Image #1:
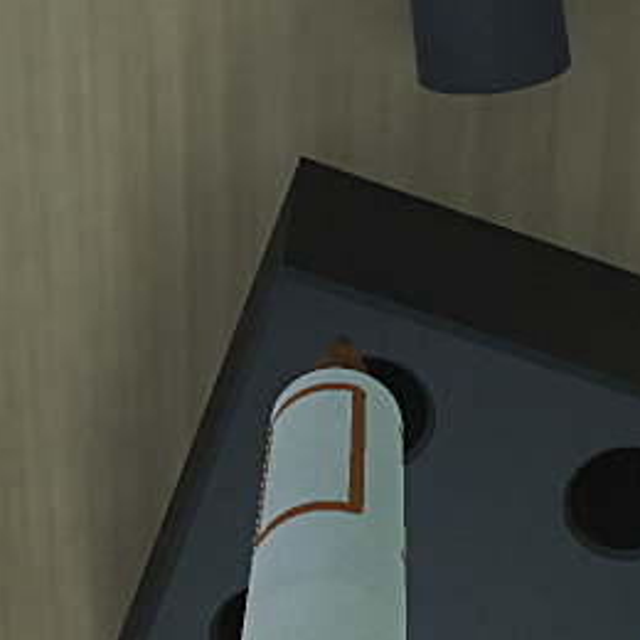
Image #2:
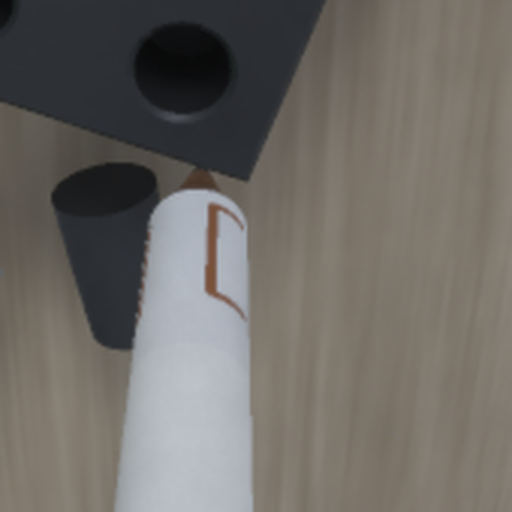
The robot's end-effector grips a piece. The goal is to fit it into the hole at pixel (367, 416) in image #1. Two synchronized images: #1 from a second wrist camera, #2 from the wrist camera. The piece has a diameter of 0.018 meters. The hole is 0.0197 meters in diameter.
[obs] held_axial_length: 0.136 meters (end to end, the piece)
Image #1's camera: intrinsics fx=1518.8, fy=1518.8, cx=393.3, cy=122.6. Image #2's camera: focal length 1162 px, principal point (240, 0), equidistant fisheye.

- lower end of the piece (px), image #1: (341, 339)
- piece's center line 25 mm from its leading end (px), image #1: (336, 425)
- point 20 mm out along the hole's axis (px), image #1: (364, 485)
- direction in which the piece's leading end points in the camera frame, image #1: [-0.01, -0.34, 0.94]
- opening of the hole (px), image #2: (182, 73)
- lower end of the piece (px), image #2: (201, 167)
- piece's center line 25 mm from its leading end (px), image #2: (197, 231)
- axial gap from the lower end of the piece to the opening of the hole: 7.1 mm
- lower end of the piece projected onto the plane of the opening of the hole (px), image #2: (201, 150)
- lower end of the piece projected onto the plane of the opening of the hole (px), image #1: (343, 317)

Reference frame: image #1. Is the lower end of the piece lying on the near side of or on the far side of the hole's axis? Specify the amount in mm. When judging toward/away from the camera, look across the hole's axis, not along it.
17.3 mm to the near side

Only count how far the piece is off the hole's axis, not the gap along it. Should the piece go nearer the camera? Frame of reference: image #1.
No

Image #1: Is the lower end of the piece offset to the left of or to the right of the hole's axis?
left

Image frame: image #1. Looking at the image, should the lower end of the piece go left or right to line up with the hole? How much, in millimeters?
4.8 mm right
